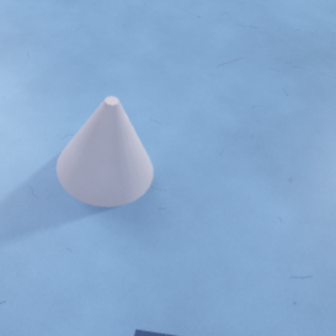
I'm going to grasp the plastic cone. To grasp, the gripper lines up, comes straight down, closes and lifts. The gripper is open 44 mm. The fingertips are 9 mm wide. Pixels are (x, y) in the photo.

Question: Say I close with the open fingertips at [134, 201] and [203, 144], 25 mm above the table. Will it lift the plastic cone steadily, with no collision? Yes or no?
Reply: No
